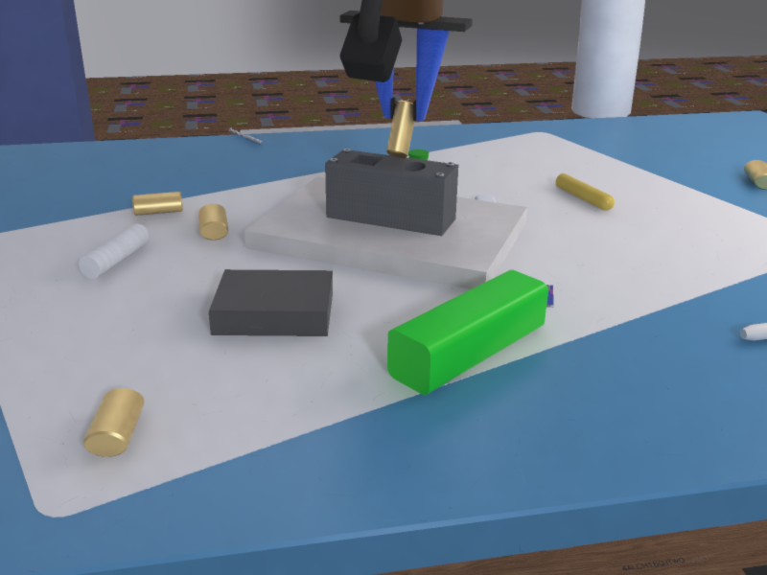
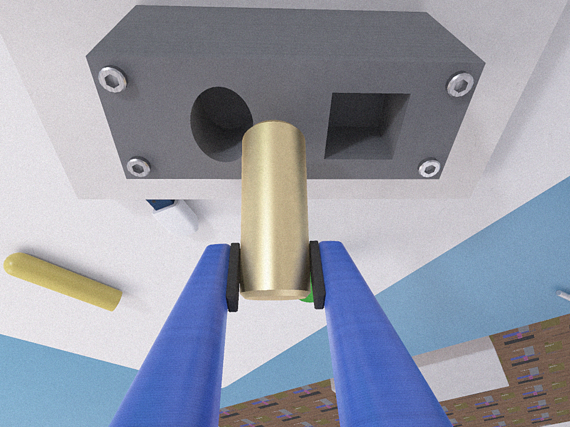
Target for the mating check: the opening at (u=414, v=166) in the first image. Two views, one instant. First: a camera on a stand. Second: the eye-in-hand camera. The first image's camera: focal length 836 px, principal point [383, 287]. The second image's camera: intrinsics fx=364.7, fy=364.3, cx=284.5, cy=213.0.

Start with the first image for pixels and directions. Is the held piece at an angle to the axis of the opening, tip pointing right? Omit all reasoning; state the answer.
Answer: no

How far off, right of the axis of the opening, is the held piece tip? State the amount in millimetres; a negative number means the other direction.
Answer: -14

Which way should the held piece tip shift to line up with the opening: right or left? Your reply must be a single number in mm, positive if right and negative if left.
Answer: 14

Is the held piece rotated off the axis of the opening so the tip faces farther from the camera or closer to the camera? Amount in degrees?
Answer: closer, 29°

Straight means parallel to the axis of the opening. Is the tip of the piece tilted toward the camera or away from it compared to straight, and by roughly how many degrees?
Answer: Toward the camera, 29°

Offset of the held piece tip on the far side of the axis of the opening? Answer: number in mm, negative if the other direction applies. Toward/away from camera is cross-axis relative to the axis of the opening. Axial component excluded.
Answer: 4

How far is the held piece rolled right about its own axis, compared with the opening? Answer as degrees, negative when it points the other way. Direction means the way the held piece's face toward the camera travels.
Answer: 2

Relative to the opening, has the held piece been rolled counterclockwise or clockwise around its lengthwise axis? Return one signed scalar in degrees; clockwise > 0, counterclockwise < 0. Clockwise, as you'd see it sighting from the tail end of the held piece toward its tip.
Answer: -2

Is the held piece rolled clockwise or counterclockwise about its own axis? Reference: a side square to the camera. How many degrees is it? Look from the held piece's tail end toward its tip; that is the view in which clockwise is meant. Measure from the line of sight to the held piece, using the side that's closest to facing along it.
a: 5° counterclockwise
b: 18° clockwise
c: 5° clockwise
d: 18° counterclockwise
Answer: b
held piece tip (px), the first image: [396, 155]
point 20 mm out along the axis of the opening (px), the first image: [414, 142]
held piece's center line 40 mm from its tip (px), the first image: [406, 107]
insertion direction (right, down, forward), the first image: [-0.01, 0.89, 0.46]
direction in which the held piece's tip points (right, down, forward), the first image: [-0.19, 0.98, -0.03]
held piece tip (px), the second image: [273, 139]
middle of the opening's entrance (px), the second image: [222, 127]
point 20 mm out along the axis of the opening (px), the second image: [215, 168]
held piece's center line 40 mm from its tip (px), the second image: [275, 287]
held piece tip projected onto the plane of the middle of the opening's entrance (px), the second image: [273, 125]
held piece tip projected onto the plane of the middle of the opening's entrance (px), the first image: [396, 164]
